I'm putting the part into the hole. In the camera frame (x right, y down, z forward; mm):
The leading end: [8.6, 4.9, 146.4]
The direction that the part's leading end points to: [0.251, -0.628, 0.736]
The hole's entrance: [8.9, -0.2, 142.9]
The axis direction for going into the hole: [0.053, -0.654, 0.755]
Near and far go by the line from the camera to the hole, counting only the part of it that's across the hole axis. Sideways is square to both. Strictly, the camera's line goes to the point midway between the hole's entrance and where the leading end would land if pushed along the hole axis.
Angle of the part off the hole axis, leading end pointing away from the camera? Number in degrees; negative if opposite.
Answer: +1

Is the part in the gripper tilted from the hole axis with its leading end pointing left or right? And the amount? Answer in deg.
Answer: right, 11°

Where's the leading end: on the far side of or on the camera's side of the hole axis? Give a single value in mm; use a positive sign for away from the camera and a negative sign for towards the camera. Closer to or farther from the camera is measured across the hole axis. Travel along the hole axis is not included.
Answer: +6

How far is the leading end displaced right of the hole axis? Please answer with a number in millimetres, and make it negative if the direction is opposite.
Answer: 0
